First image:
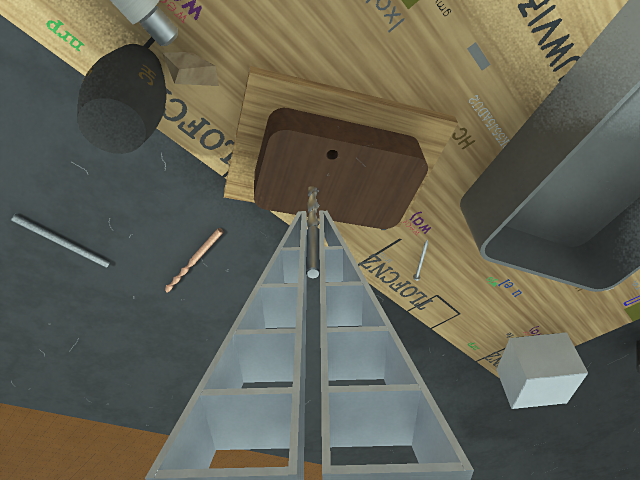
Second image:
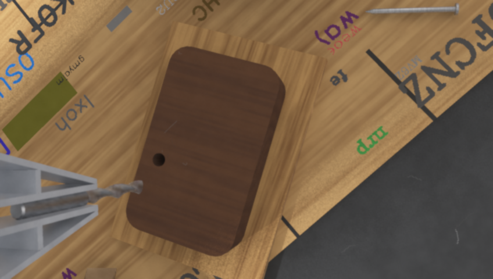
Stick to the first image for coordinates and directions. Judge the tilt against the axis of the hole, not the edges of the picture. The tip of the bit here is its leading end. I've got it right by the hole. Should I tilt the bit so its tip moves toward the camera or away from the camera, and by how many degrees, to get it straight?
Tip toward the camera, 8.6°
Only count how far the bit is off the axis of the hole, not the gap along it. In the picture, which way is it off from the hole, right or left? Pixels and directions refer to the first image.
left
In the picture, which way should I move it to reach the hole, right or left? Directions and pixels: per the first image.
right
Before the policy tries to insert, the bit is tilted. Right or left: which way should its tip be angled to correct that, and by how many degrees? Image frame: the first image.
Left, 3.1 degrees
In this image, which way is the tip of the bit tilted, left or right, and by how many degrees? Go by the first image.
Right, 3.1 degrees
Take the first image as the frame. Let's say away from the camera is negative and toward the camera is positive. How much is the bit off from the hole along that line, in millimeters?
-0.9 mm
